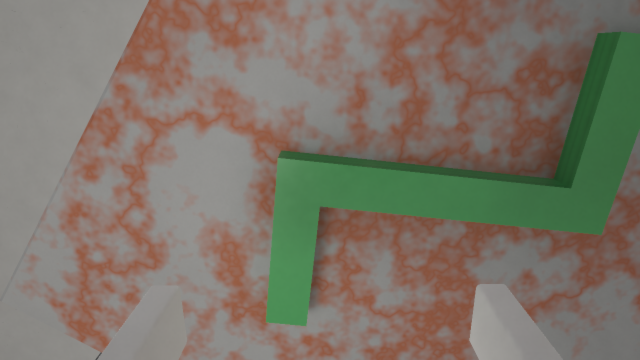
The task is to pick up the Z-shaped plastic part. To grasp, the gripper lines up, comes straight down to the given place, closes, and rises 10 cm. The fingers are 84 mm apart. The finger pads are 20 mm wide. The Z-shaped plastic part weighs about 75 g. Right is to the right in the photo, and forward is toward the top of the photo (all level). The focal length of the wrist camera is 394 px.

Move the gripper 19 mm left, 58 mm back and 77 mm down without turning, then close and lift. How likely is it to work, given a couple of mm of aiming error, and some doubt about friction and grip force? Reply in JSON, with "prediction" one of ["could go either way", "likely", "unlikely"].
{"prediction": "likely"}

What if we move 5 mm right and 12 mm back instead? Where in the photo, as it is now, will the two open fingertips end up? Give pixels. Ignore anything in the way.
(206, 347) and (483, 346)

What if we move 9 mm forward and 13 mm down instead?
(196, 262) and (459, 261)

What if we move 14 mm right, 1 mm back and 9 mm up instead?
(225, 337) and (535, 337)

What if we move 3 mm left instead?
(175, 312) and (460, 311)

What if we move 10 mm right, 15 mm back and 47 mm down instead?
(250, 271) and (451, 270)

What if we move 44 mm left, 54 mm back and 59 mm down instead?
(148, 329) and (322, 329)

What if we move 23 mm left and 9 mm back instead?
(111, 336) and (389, 336)

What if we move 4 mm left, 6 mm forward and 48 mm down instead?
(213, 225) and (420, 224)
